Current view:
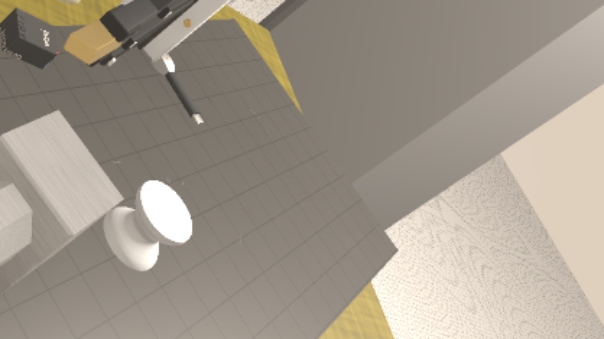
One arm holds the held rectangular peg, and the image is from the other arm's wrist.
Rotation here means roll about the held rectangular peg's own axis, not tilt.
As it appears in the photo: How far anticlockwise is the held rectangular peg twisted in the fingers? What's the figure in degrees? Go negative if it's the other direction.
20
